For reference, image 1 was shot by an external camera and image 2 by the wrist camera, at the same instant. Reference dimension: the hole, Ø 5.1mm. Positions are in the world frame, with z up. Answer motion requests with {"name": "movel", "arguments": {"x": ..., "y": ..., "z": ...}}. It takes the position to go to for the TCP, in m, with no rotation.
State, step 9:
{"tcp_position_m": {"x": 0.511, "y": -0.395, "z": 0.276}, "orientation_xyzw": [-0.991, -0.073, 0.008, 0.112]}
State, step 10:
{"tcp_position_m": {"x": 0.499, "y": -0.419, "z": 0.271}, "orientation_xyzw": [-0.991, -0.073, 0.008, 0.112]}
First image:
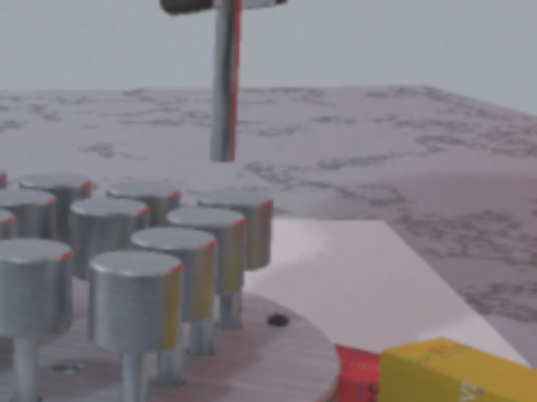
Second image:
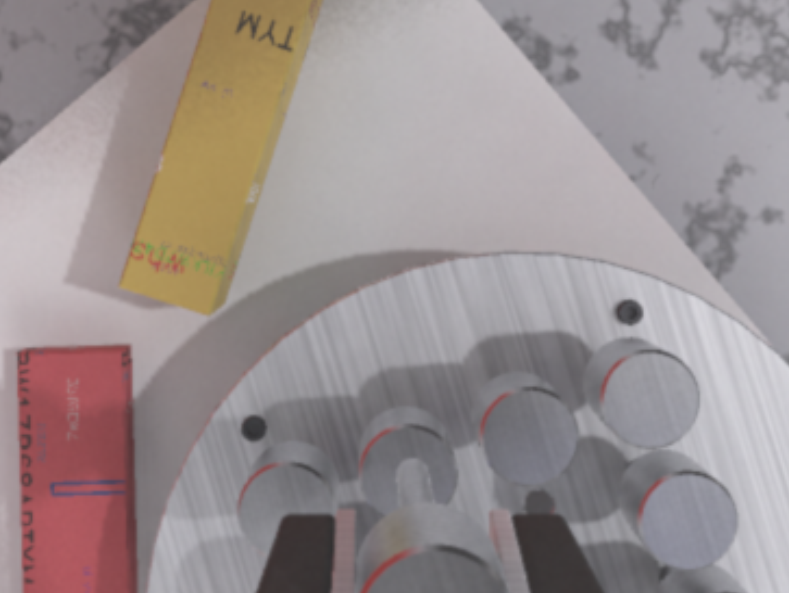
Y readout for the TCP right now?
-0.419 m
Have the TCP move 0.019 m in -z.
{"name": "movel", "arguments": {"x": 0.499, "y": -0.419, "z": 0.252}}
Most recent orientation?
[-0.991, -0.073, 0.008, 0.112]
